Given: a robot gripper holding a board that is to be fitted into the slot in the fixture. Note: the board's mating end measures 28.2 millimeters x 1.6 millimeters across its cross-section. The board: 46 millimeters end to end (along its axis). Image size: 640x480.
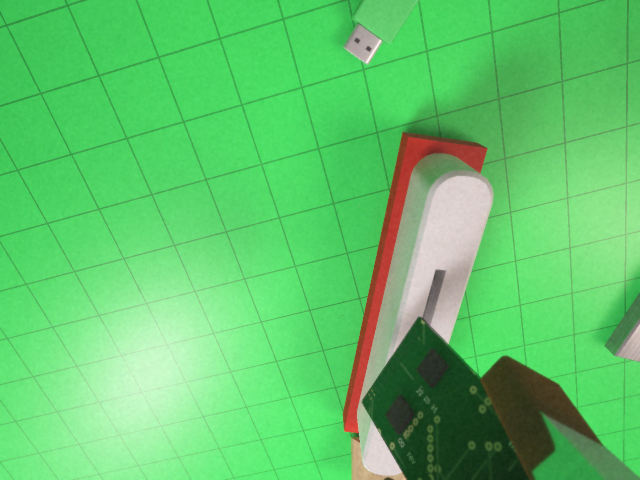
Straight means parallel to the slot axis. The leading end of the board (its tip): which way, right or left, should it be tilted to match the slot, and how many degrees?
Right, 17.2°

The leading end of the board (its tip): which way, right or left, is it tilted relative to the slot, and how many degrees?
Left, 17.2°

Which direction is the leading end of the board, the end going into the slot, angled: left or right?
left

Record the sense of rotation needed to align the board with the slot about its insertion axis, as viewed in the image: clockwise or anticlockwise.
anticlockwise

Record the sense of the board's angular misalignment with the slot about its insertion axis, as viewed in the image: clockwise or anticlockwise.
clockwise

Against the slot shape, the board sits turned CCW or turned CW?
CW

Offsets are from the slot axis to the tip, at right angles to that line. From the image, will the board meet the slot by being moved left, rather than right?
No

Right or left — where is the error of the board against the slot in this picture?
Left

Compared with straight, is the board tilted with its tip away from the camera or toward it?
It's tilted with its tip toward the camera.

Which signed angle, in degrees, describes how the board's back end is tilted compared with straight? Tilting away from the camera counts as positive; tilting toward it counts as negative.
+8.6°

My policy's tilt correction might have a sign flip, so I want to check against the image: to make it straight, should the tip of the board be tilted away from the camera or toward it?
The tip should be tilted away from the camera.

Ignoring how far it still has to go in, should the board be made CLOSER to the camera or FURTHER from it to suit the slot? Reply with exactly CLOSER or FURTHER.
CLOSER

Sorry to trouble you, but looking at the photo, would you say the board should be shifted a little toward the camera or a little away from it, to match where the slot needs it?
toward

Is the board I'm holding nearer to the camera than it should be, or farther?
It's farther than it should be.
